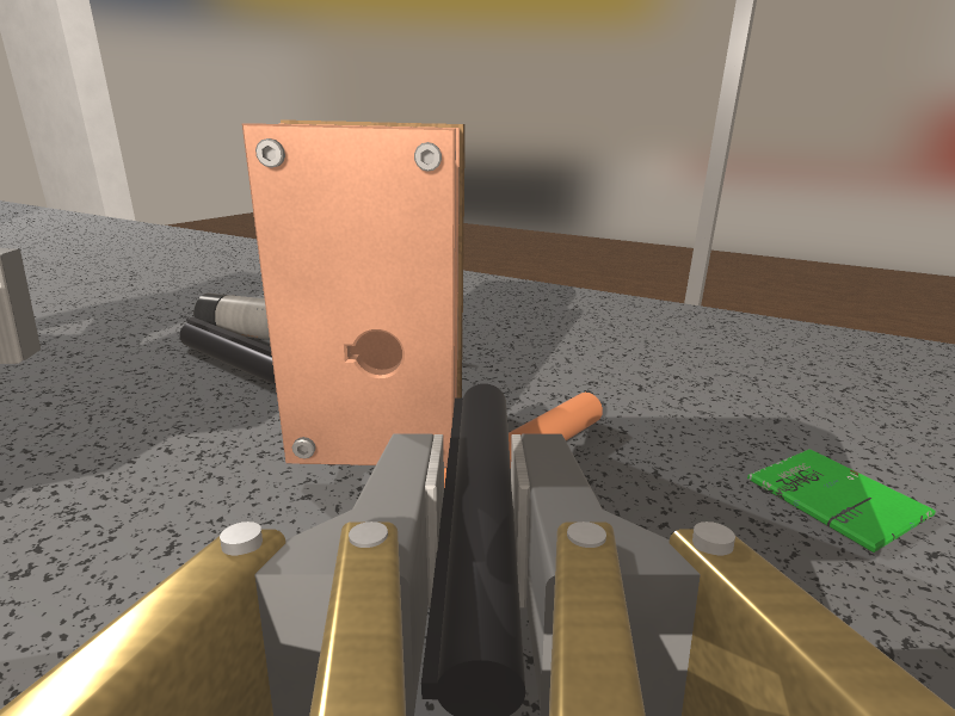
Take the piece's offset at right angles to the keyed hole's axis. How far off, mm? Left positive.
-27.0 mm

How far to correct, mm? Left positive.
27.0 mm

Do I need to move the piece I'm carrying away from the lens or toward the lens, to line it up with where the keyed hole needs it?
I need to move it toward the lens.

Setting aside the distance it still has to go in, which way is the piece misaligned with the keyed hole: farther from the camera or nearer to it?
Farther
